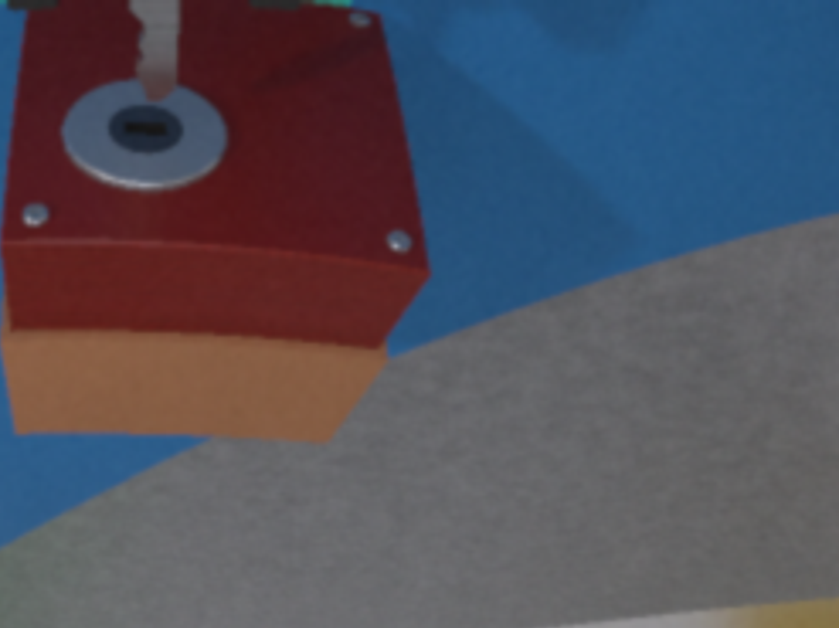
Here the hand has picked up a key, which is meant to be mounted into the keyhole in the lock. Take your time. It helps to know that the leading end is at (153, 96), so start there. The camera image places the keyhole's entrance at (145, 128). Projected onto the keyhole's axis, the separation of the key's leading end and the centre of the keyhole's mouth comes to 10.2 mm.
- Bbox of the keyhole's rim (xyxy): [123, 121, 167, 136]
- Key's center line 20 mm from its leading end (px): (153, 7)
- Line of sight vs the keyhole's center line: 44 degrees
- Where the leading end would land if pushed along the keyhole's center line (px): (148, 136)
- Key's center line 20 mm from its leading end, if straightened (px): (166, 7)

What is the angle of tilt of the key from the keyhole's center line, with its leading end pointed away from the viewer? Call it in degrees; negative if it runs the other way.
1

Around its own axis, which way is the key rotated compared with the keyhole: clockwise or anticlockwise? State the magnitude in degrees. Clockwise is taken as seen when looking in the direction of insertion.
Can't tell exactly from this view: somewhere between 24 degrees clockwise and 7 degrees anticlockwise. A closer look or another angle would help.

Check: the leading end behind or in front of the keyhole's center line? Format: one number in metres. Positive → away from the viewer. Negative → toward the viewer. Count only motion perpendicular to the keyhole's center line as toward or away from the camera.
-0.0019
